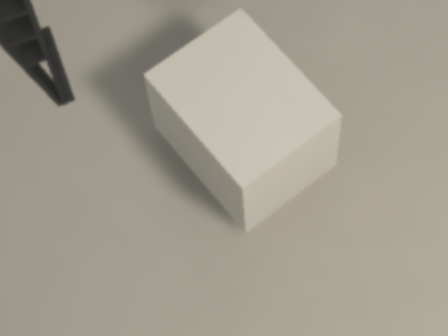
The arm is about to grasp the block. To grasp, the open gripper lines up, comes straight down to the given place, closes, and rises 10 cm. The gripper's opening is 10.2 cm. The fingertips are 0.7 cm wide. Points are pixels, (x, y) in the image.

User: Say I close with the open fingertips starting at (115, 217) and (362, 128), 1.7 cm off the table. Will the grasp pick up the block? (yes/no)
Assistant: yes
